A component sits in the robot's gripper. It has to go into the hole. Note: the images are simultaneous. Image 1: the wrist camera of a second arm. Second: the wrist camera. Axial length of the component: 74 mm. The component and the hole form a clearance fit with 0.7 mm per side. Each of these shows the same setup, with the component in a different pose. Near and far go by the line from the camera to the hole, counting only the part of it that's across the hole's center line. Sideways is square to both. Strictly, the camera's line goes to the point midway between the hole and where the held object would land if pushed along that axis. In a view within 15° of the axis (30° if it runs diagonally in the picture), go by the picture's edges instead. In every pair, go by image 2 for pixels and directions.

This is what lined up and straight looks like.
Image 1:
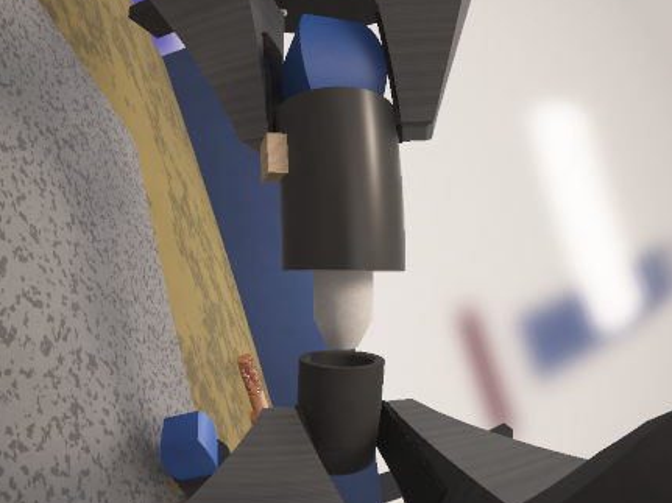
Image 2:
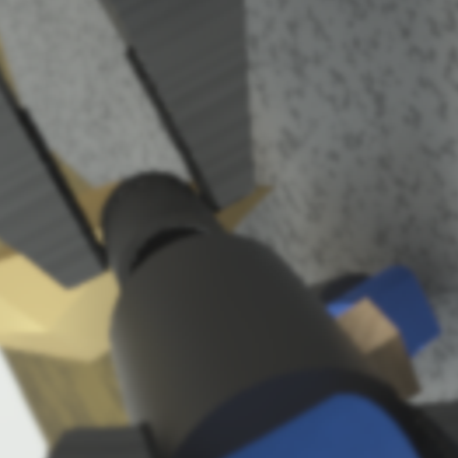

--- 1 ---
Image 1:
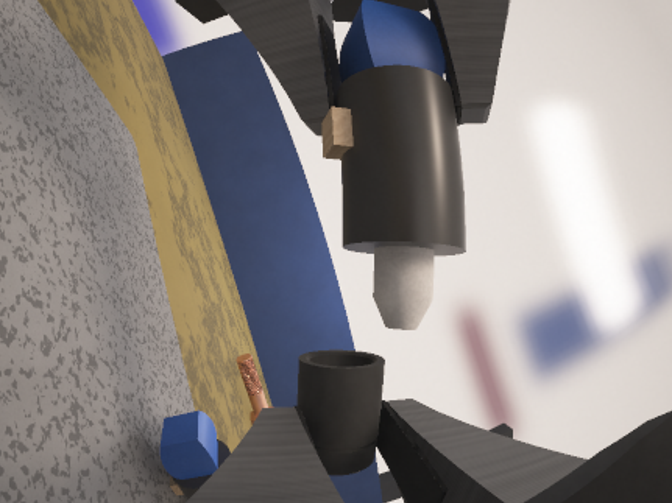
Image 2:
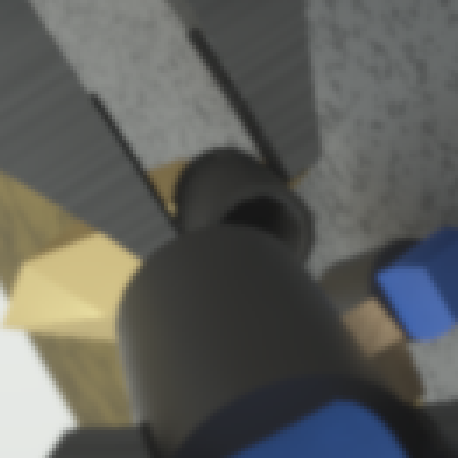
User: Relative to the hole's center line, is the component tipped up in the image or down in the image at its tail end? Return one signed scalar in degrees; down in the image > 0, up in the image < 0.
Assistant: 2
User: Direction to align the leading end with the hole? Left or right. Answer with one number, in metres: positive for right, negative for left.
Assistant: 0.0126
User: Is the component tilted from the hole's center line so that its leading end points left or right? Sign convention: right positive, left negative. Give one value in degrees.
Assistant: 2
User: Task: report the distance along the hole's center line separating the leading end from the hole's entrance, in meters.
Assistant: 0.0070 m

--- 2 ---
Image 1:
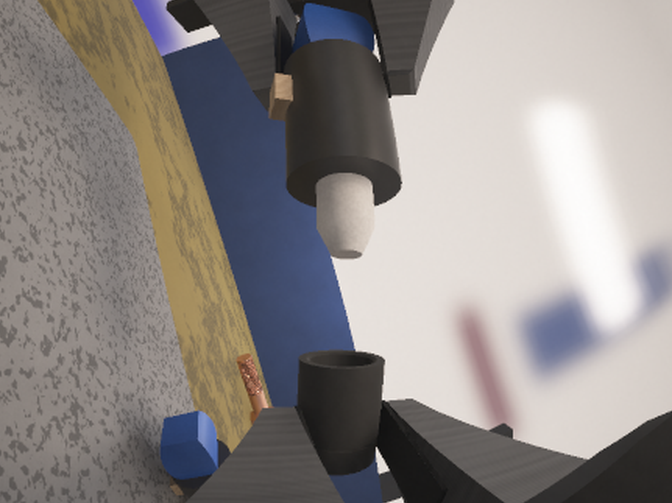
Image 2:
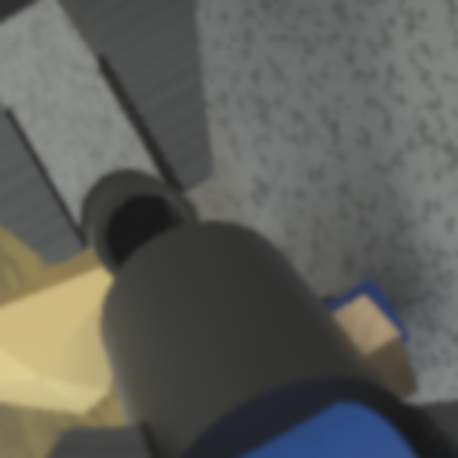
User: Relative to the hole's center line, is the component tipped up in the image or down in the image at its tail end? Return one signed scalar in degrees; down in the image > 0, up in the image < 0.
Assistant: 14
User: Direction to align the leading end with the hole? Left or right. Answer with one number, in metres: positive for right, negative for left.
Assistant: 0.0007
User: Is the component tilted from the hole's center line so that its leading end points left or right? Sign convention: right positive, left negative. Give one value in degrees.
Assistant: -2
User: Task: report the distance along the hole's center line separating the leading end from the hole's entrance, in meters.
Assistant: 0.0223 m
